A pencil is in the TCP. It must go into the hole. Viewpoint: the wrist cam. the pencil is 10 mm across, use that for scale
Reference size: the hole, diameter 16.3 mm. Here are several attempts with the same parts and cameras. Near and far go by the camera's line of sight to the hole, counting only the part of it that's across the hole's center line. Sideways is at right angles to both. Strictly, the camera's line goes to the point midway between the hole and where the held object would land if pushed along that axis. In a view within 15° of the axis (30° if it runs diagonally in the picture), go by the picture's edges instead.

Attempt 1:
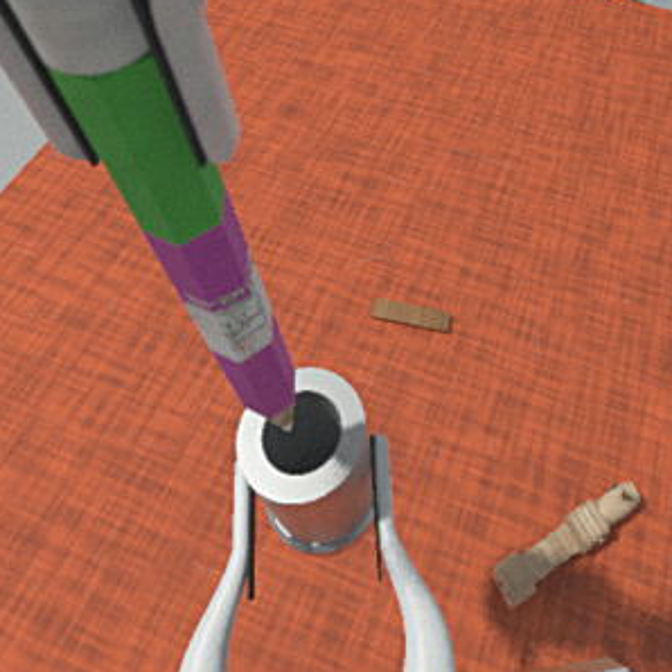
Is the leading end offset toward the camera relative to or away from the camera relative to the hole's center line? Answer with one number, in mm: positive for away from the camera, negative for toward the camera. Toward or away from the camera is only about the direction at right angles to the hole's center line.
-0.2
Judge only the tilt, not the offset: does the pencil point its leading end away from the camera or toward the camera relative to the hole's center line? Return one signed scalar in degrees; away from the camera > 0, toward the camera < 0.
0
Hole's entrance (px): [301, 431]

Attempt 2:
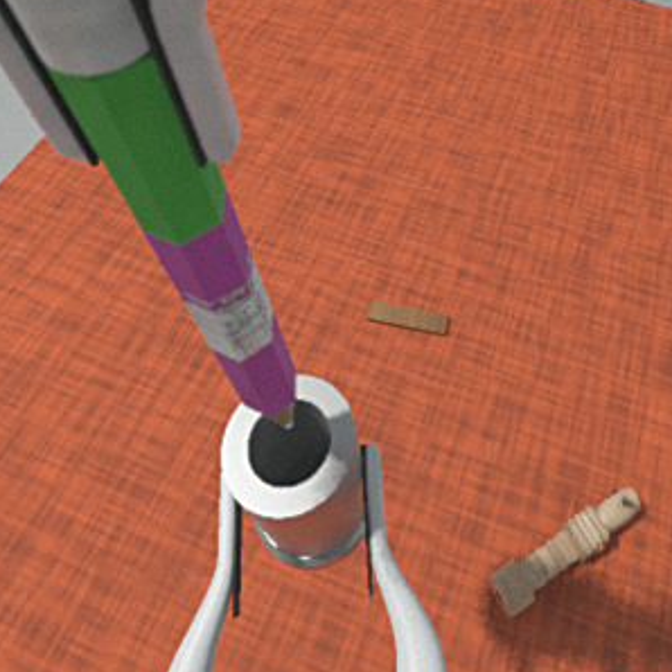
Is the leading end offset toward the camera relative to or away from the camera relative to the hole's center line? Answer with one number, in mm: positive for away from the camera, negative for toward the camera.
2.2
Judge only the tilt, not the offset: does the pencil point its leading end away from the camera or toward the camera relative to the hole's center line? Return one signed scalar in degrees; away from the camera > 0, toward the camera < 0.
0
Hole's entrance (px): [289, 441]

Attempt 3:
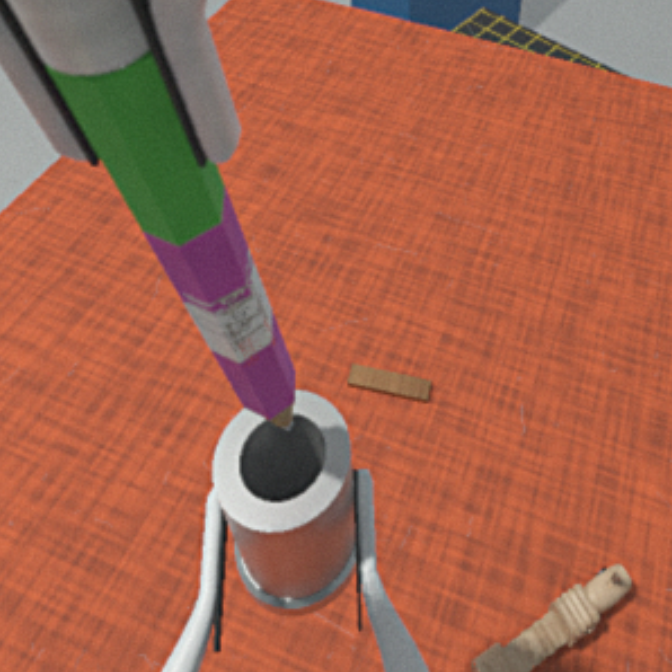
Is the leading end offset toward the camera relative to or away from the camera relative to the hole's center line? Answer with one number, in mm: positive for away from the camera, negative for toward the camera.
4.7
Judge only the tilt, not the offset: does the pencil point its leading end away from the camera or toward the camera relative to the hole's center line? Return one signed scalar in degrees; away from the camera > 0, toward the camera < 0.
6
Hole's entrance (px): [282, 455]

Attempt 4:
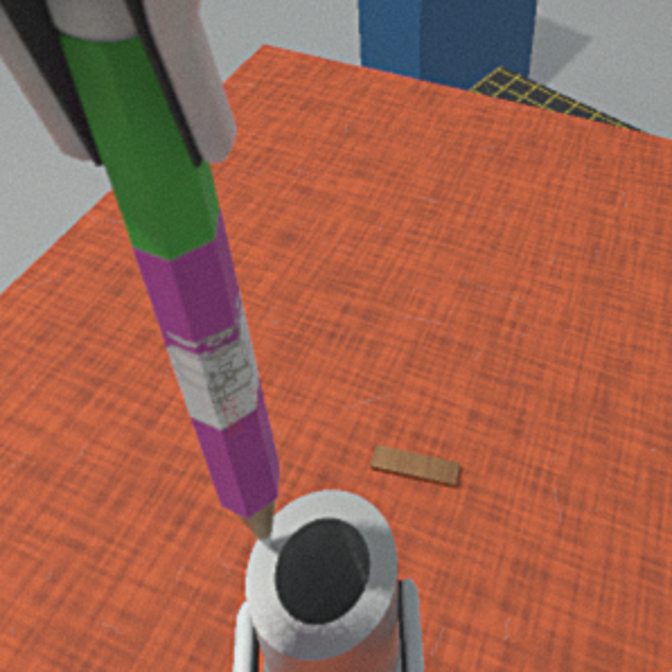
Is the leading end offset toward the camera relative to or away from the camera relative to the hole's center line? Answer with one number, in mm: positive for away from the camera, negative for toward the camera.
7.2
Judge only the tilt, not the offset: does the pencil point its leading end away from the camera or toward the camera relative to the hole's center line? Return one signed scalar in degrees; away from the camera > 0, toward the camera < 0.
-1
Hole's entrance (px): [322, 568]

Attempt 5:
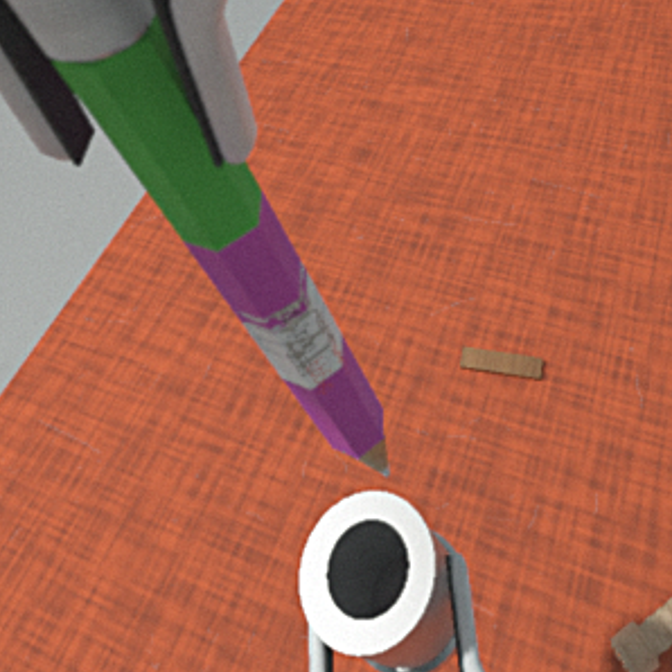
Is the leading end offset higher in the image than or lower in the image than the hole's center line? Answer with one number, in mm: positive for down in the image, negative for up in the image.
-12.7
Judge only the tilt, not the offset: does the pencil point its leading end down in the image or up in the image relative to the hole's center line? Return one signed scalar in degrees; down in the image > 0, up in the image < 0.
5
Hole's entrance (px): [367, 568]

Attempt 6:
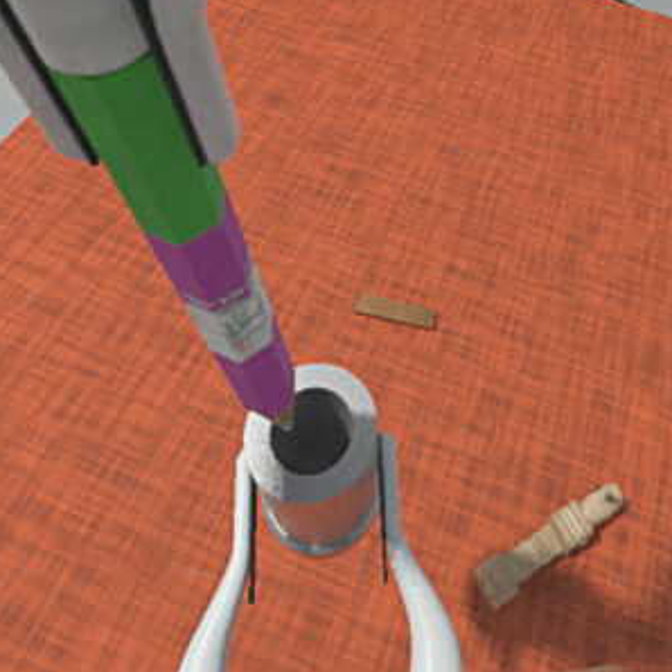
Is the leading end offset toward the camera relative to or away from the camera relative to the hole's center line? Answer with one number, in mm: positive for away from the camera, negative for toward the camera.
1.9
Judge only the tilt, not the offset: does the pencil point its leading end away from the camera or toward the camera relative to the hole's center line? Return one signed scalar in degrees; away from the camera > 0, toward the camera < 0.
-1
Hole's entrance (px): [311, 429]

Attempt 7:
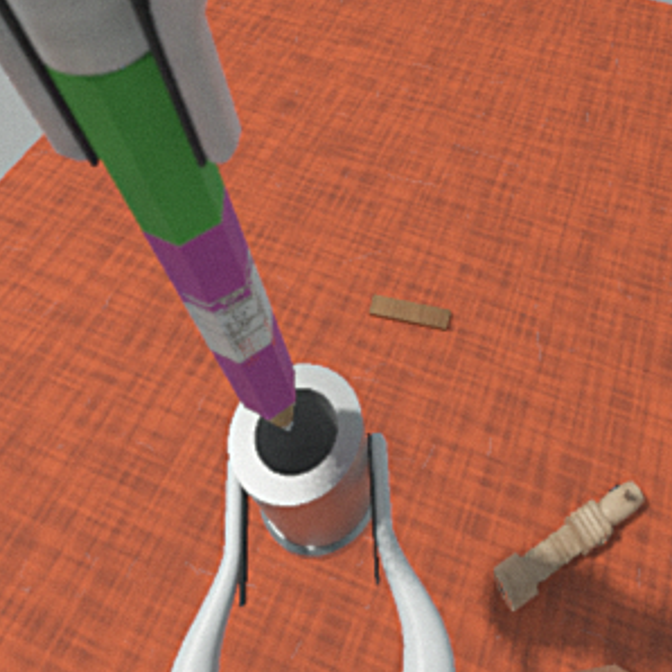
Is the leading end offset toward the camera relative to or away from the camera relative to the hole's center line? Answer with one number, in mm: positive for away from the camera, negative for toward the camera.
1.2
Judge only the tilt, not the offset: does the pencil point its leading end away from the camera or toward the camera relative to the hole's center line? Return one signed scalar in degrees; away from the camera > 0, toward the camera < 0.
0
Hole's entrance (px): [296, 430]

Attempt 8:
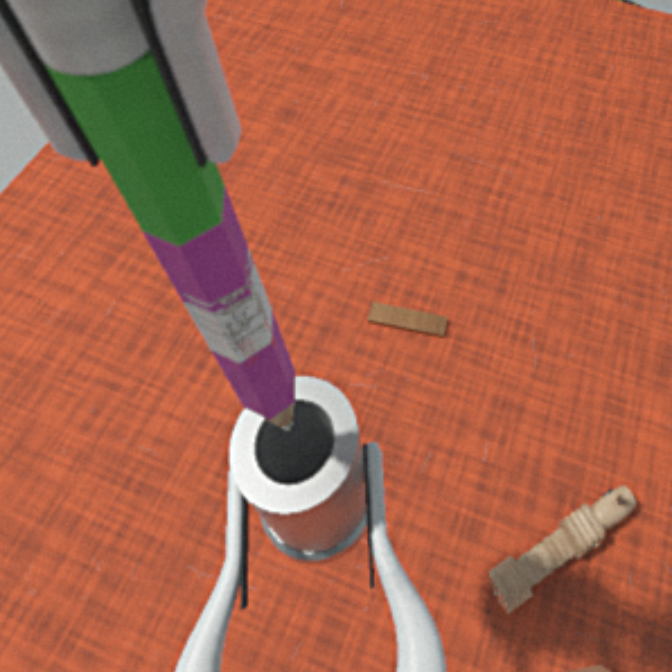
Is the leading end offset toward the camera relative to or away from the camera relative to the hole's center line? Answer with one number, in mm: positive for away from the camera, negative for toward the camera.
0.0
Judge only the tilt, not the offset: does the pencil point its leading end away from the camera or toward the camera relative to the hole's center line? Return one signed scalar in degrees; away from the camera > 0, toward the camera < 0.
0
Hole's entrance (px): [294, 440]
